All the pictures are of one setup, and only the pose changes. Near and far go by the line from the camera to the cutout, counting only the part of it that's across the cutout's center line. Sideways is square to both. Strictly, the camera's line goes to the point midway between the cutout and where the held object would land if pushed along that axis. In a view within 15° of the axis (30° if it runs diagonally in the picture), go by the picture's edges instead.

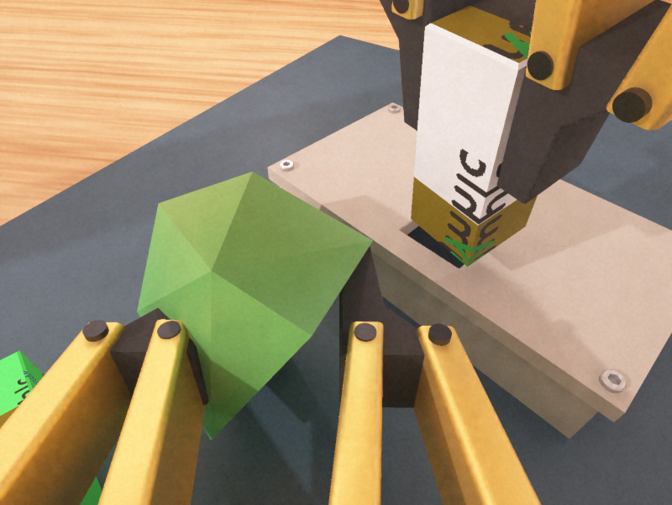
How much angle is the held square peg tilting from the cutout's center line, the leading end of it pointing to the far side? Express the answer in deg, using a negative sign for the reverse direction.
6

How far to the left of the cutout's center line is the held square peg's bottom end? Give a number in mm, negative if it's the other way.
-4

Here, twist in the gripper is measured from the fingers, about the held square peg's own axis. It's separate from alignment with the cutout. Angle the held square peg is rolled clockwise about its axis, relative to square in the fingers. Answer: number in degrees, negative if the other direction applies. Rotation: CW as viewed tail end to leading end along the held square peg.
0

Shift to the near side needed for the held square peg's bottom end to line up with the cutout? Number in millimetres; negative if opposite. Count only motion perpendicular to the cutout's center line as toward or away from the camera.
-10

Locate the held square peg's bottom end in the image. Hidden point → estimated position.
[466, 224]

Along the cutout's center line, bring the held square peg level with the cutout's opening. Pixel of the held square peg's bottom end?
[457, 253]

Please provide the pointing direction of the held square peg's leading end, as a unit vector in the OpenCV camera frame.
[0.09, 0.62, 0.78]

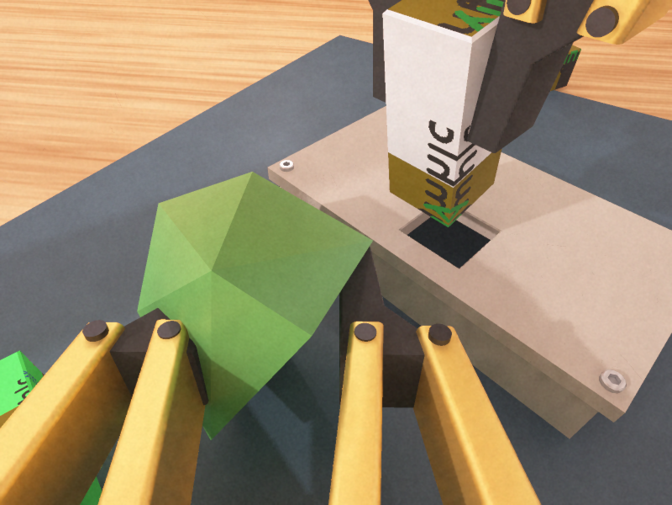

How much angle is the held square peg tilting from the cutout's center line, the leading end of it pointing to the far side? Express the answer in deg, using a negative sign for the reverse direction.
9

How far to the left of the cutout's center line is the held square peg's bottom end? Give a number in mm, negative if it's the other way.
6

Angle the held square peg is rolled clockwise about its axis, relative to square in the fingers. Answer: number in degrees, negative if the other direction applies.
0

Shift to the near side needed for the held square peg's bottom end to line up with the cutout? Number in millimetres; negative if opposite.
4

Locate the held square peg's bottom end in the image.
[440, 189]

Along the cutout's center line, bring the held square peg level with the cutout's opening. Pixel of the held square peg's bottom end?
[433, 219]

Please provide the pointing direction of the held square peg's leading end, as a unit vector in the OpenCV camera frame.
[0.13, 0.59, 0.80]

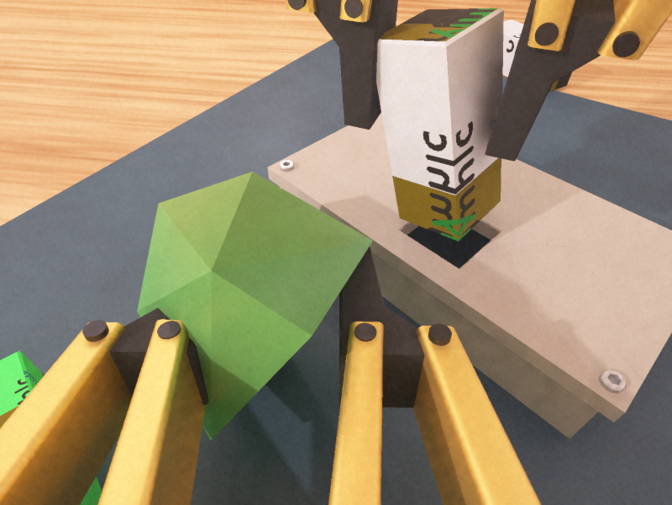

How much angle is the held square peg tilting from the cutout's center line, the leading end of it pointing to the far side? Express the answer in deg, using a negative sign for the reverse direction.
-1

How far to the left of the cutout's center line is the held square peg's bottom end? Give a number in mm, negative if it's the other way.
2

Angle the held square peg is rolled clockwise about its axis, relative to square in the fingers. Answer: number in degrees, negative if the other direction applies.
23

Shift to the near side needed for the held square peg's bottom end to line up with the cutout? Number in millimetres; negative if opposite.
3

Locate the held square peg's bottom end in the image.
[449, 211]

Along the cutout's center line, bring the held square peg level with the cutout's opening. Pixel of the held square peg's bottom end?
[446, 223]

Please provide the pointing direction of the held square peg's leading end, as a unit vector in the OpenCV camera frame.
[0.23, 0.74, 0.63]
